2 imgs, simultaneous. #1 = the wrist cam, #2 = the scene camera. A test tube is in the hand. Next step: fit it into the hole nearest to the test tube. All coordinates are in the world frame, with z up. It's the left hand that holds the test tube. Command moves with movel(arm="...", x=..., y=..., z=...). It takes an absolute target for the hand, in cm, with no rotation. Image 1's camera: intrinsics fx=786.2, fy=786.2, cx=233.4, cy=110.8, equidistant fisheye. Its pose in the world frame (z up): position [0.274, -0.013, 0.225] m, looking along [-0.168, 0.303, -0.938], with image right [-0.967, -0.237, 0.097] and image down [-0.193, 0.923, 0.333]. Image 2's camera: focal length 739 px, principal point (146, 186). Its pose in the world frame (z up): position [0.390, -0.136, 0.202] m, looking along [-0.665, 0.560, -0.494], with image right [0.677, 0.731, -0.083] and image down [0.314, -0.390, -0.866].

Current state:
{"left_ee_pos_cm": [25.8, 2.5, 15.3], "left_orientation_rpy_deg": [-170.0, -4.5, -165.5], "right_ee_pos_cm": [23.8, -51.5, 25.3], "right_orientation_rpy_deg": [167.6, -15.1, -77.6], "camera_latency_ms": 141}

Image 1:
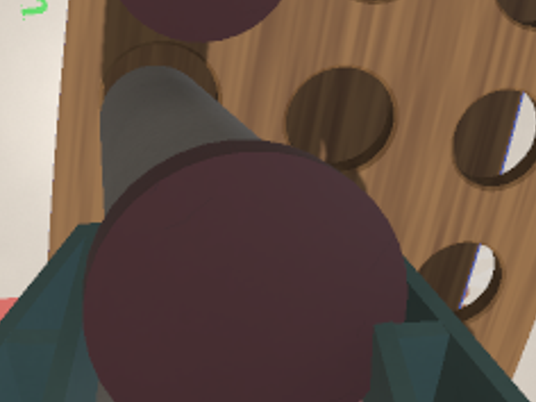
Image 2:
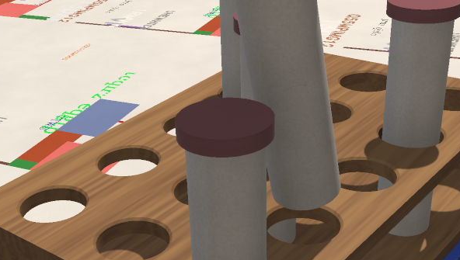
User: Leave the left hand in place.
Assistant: movel(arm="left", x=25.8, y=2.5, z=15.3)
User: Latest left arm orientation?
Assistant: [-170.0, -4.5, -165.5]
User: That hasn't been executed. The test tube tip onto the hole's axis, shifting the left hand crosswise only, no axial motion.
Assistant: movel(arm="left", x=25.7, y=2.5, z=15.3)
